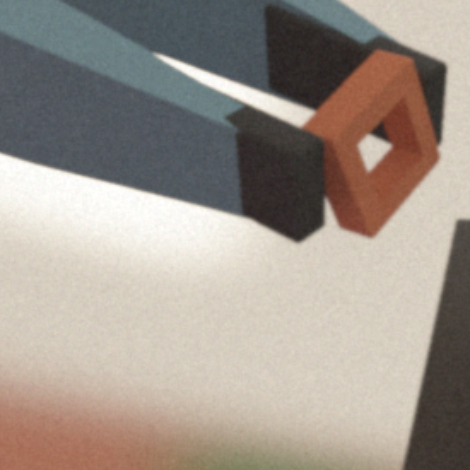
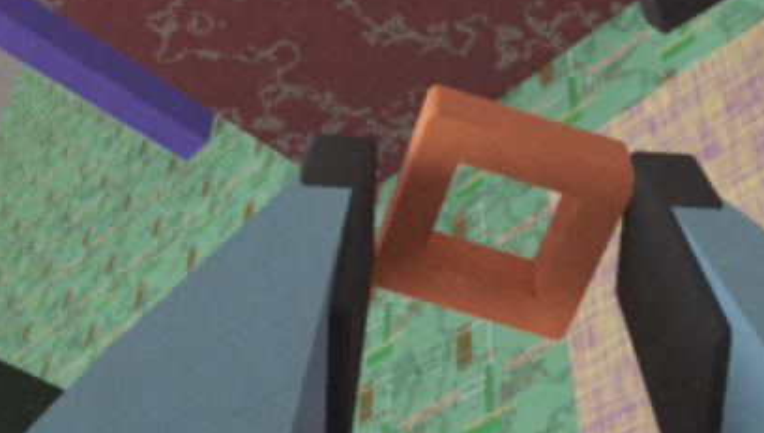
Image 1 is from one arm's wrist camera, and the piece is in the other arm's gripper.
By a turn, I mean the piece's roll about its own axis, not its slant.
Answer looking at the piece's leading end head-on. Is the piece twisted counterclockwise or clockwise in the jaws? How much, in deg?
15° counterclockwise
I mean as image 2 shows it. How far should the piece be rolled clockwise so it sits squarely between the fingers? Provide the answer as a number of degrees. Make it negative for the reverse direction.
-15
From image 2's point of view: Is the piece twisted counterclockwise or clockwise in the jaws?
clockwise
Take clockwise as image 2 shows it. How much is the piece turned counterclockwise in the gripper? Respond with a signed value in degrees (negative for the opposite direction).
-15
